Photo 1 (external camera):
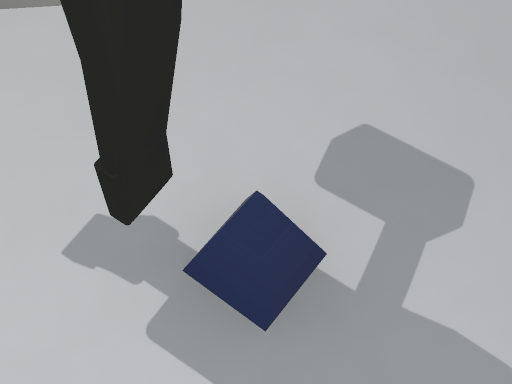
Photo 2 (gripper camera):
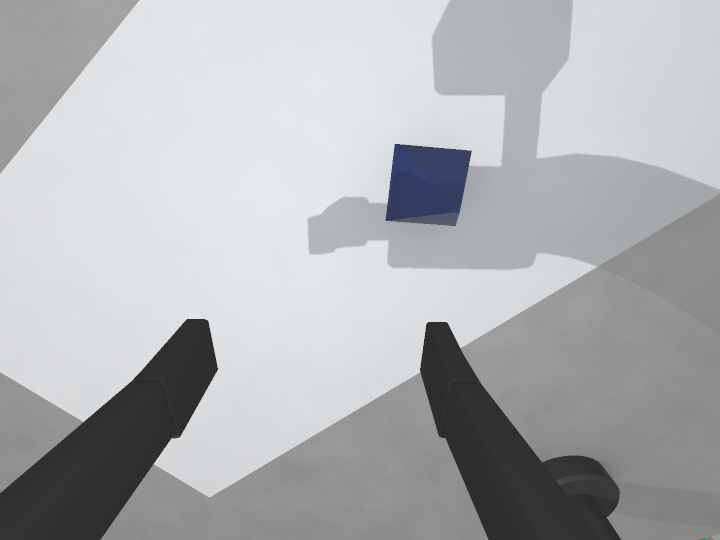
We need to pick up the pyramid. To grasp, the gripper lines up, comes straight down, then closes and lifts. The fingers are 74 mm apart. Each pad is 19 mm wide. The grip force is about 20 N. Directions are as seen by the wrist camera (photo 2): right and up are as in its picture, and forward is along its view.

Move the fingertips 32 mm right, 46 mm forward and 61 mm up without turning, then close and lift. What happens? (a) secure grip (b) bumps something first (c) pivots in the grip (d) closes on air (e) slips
a

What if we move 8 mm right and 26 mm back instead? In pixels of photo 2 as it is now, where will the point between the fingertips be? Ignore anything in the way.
(335, 370)

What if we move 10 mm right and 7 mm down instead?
(346, 367)

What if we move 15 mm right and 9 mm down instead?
(360, 371)

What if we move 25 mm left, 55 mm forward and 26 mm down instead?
(285, 368)
